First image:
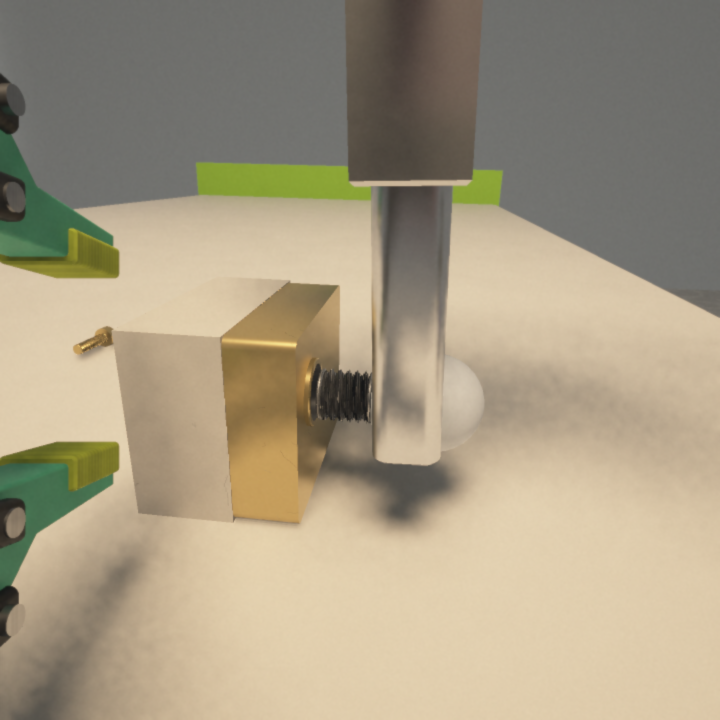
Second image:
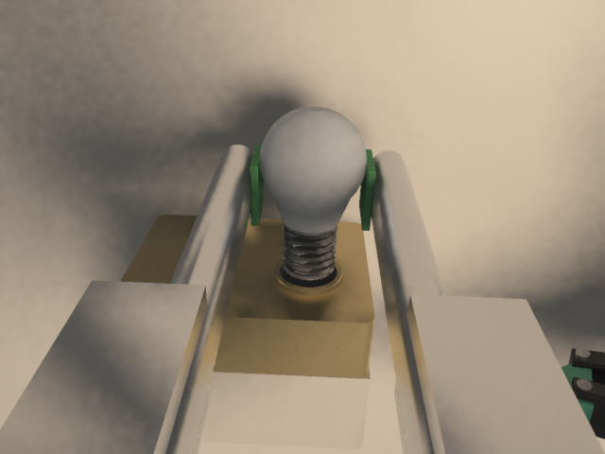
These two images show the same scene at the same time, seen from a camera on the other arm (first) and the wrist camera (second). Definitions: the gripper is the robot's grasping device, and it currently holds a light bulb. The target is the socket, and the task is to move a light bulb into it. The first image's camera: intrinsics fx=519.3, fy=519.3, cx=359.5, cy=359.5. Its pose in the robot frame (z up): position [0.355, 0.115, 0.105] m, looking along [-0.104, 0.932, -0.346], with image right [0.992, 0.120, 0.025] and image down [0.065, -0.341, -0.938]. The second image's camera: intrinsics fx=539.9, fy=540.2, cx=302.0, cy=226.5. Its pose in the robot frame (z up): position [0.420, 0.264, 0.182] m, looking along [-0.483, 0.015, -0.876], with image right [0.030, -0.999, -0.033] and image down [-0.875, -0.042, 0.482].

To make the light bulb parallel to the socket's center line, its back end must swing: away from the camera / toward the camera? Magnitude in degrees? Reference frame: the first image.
0 degrees
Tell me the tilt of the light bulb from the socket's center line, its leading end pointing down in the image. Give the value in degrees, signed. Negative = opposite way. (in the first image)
0
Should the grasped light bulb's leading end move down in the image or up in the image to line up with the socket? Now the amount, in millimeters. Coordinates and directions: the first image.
up, 1 mm
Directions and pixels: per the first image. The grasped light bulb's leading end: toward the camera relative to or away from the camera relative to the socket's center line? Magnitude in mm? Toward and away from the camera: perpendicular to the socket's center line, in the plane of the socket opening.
0 mm
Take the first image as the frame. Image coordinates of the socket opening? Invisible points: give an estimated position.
(316, 392)
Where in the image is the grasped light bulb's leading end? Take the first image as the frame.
(320, 393)
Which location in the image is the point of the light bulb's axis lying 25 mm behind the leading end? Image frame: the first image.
(398, 399)
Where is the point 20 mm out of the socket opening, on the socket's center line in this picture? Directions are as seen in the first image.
(379, 396)
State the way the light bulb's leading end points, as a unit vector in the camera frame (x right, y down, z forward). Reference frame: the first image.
[-0.99, -0.06, 0.11]
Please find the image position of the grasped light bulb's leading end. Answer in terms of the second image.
(308, 266)
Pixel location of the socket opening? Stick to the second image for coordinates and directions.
(308, 270)
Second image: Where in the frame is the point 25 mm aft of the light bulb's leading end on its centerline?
(311, 195)
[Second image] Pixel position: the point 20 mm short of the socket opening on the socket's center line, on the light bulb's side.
(310, 215)
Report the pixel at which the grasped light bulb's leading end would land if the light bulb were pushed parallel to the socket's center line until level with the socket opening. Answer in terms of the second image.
(308, 269)
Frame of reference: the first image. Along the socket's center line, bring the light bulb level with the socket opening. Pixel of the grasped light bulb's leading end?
(316, 393)
